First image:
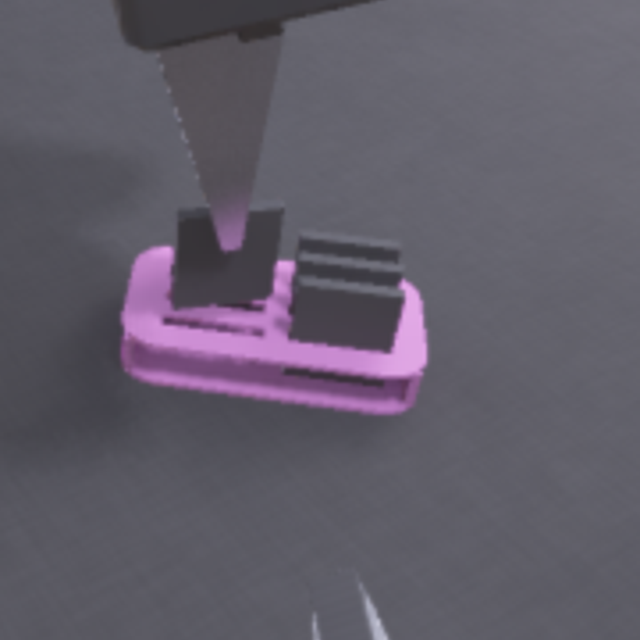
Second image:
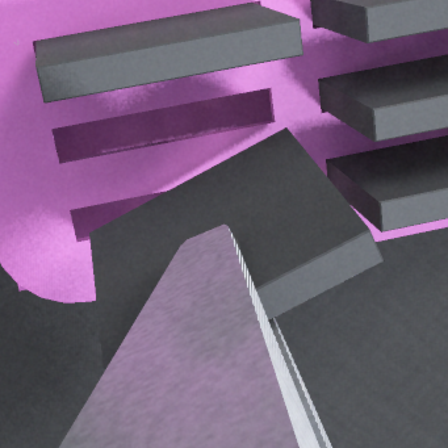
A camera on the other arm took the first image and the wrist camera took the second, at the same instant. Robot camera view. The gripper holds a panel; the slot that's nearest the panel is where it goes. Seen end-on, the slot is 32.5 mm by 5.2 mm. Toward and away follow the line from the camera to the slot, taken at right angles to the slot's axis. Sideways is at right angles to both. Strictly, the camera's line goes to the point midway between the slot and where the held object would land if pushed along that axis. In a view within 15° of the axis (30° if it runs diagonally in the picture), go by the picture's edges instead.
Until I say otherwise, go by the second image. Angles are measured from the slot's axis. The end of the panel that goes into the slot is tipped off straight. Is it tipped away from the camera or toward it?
toward

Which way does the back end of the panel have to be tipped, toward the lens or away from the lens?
Toward the lens

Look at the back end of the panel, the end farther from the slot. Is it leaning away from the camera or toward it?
Away

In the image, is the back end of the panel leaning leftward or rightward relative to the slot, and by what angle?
Leftward, 3°

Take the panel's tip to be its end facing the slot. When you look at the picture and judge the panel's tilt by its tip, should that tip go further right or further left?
The tip should go further left.

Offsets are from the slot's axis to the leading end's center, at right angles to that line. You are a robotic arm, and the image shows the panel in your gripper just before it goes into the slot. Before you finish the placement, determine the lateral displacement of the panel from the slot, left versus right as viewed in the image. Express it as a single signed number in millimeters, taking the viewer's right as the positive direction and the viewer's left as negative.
+2.7 mm

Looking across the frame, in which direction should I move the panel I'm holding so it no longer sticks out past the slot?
To the left.

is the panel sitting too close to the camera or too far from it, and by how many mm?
too close to the camera, 3.1 mm

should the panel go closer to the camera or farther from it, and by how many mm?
farther from the camera, 3.1 mm

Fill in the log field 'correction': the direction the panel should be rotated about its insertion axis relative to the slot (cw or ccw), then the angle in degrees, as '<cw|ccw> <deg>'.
cw 19
